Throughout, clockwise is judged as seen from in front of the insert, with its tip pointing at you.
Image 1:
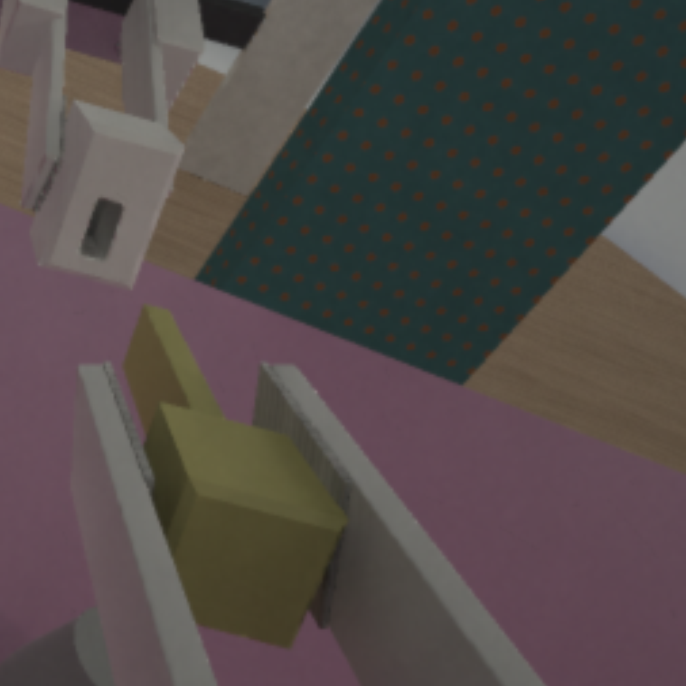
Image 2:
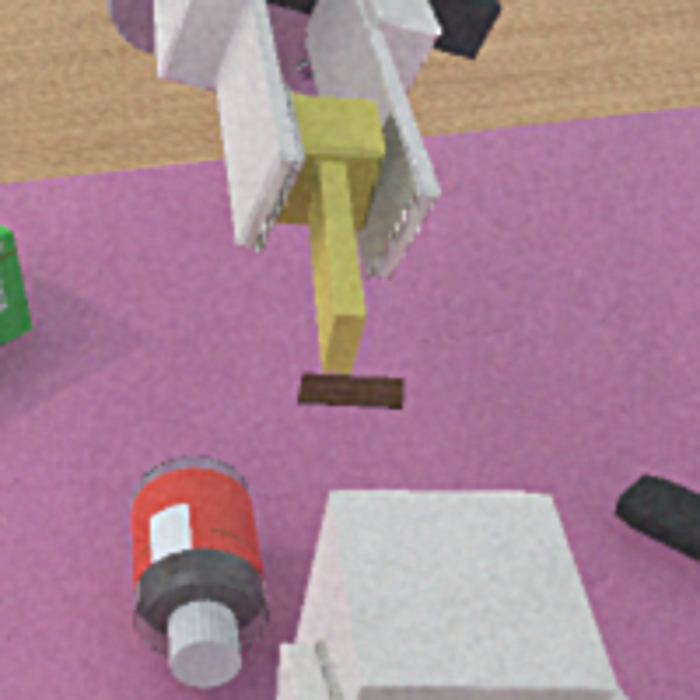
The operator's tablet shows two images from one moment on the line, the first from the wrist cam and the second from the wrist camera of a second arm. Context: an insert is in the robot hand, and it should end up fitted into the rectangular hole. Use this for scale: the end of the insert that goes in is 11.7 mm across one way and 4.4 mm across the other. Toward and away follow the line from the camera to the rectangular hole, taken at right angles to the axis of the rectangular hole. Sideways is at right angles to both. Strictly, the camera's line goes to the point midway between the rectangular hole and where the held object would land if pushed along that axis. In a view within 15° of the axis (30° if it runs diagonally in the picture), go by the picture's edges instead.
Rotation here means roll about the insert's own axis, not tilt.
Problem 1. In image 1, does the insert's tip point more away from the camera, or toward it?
Away

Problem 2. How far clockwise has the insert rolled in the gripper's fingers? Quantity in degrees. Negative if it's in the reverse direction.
-14

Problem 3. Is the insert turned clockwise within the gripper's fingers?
No
